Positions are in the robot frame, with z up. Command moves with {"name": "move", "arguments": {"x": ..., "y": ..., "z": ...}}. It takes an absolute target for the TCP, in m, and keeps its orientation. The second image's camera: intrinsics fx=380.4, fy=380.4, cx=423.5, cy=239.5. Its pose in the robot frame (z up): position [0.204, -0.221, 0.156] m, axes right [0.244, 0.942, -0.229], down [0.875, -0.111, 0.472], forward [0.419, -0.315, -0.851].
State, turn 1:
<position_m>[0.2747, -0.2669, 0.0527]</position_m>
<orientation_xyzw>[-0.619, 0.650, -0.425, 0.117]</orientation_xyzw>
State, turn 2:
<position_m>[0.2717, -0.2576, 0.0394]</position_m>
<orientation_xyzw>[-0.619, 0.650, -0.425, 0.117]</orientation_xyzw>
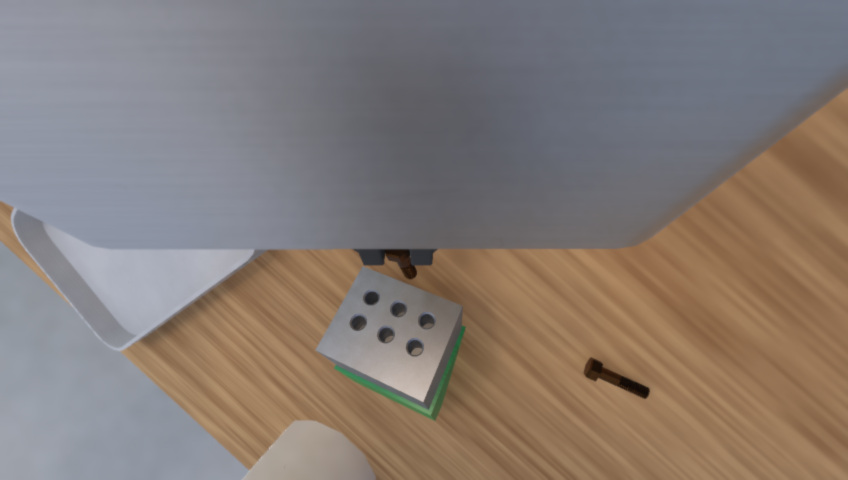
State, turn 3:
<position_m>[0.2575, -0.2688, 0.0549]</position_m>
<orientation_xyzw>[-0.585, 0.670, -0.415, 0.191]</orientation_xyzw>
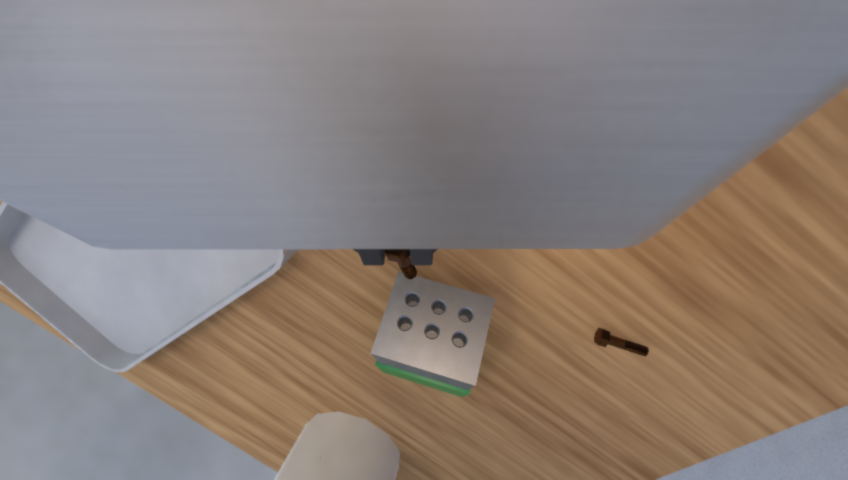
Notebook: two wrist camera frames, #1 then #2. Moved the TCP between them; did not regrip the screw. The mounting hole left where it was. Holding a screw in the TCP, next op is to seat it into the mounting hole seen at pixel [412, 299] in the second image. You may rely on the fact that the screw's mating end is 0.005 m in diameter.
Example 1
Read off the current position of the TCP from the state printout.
[0.2575, -0.2688, 0.0549]
